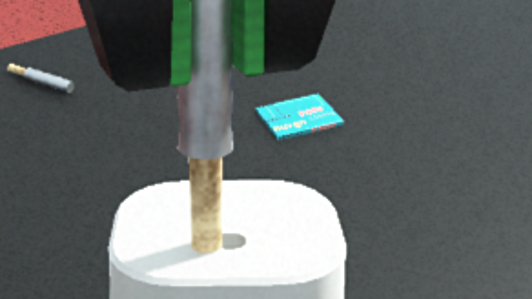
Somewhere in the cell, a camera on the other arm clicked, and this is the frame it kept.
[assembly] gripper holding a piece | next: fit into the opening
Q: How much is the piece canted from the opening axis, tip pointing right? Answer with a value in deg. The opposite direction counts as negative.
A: 0
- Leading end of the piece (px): (206, 245)
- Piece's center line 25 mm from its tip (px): (204, 28)

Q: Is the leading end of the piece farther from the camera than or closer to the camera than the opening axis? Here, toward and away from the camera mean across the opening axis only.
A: Closer

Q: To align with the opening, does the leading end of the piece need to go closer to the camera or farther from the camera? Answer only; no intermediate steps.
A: Farther
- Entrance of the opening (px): (230, 240)

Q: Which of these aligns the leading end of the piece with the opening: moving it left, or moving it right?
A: Right

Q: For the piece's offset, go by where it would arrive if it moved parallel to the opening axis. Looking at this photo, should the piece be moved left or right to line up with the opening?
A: It should be moved right.
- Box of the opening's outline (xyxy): [213, 232, 247, 249]
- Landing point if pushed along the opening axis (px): (206, 246)
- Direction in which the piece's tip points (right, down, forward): [0.00, 0.97, 0.25]
